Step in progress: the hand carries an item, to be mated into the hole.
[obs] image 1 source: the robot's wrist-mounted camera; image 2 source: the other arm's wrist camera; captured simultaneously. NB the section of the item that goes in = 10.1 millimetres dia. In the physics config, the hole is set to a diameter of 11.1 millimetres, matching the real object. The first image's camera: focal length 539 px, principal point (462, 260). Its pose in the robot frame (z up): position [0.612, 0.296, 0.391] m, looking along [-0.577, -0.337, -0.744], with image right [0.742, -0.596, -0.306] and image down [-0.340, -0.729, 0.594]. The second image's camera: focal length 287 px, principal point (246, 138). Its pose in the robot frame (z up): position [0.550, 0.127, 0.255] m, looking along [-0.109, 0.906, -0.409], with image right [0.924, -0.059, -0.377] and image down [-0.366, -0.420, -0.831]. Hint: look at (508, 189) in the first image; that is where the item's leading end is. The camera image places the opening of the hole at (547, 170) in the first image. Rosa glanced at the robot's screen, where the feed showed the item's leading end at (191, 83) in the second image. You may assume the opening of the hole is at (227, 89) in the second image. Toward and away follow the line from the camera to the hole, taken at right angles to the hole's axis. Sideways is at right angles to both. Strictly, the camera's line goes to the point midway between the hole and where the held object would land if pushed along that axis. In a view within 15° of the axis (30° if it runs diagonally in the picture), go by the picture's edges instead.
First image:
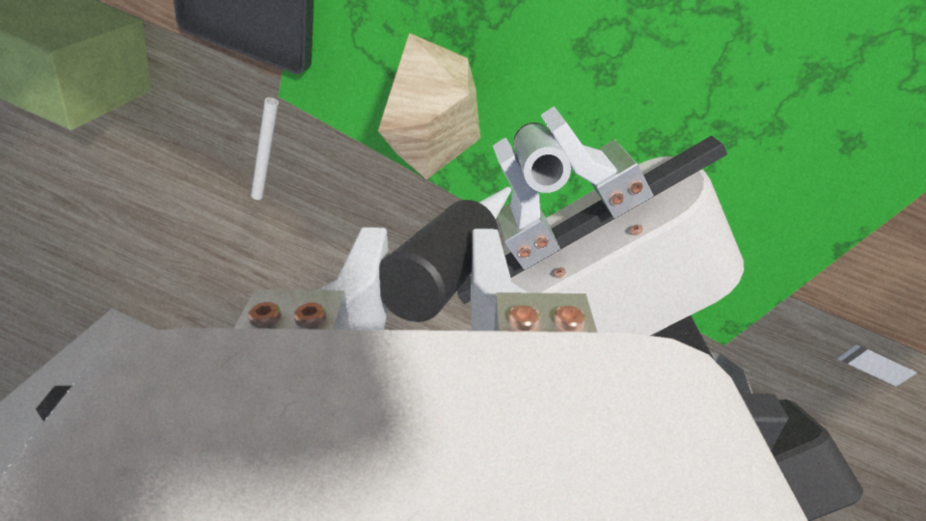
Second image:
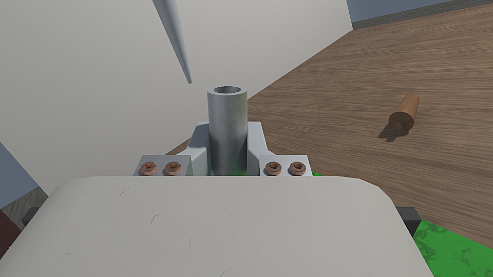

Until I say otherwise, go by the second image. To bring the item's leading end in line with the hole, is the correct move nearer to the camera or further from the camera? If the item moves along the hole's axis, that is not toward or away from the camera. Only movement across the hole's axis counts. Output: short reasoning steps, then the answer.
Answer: The second image: leading end at (191, 83), hole at (227, 89)
The first image: leading end at (508, 189), hole at (547, 170)
Let g be the gap along the axis, d the offset away from the second image's camera, and s the offset to the right in the second image
s ≈ -14.2 mm
In the second image it looks 2.8 mm out along the axis: 0.97 g + 0.26 d + 0.02 s = 2.8
In the first image it looks -0.3 mm out along the axis: 0.3 g - 0.94 d - 0.18 s = -0.3
Solving: g = 2.2 mm, d = 3.7 mm
Answer: Nearer
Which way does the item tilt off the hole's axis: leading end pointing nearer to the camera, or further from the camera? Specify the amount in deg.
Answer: Nearer, 14°
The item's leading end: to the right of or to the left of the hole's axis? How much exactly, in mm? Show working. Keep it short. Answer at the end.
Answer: Leading end at (191, 83), hole at (227, 89)
Gap along the axis ≈ 2.1 mm
Pushed straight in, it lands at (191, 88)
Its miss has a component of 35.6 px to the left
Scale that way ≈ 2.5 px/mm
Offset = 35.6 / 2.5 = 14.2 mm
Answer: Left, 14.2 mm
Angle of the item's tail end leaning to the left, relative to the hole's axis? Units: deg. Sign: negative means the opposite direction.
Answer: +14
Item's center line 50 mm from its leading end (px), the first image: (457, 240)
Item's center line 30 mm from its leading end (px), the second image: (166, 6)
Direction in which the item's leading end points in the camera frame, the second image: [0.27, 0.94, 0.21]
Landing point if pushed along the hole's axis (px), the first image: (507, 188)
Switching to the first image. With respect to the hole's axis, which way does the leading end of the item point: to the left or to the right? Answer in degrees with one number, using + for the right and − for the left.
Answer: +18
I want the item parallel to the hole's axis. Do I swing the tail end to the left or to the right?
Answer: Right
